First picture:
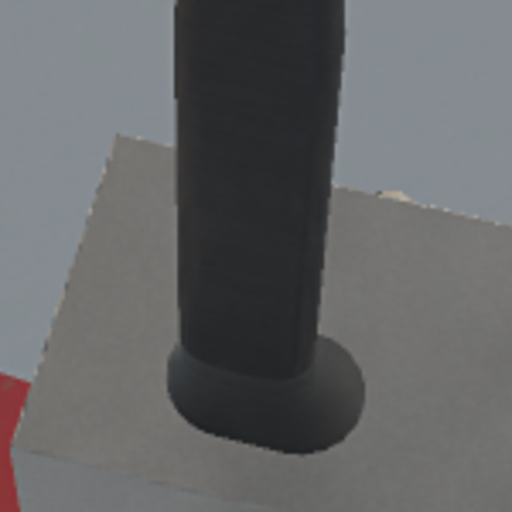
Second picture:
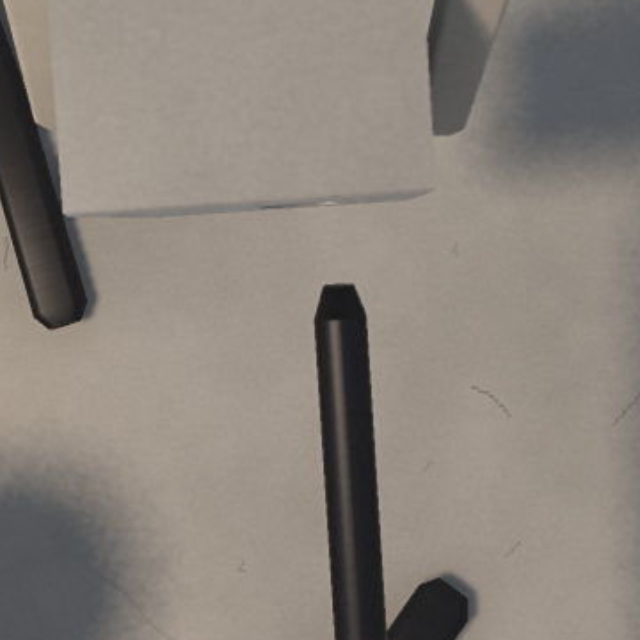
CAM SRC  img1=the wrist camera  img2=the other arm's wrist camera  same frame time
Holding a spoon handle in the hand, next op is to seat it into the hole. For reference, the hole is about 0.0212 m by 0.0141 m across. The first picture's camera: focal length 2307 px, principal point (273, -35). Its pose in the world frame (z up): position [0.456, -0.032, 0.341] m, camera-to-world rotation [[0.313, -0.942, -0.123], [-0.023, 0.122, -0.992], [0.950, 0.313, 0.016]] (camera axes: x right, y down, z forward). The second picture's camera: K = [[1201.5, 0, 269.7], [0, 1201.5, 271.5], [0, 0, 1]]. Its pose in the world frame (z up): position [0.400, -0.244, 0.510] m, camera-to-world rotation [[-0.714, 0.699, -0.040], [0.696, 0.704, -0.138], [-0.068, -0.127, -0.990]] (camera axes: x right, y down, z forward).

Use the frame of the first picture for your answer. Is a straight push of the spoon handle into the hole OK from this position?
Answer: Yes. It's lined up and straight, so guide it straight in.
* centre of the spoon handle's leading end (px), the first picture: (246, 357)
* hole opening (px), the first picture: (265, 383)
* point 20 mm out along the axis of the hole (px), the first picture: (270, 297)
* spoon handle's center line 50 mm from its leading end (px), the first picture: (256, 97)
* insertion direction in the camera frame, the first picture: [-0.03, 0.57, 0.82]
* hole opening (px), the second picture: (313, 204)
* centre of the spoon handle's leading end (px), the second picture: (338, 285)
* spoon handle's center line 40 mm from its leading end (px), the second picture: (358, 589)
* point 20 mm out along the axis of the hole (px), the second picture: (323, 359)
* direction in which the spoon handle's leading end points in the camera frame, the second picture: [-0.07, -1.00, -0.04]
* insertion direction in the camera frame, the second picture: [-0.07, -1.00, -0.04]
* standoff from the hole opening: 10.7 mm
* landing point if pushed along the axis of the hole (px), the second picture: (333, 203)
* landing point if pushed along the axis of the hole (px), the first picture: (244, 401)
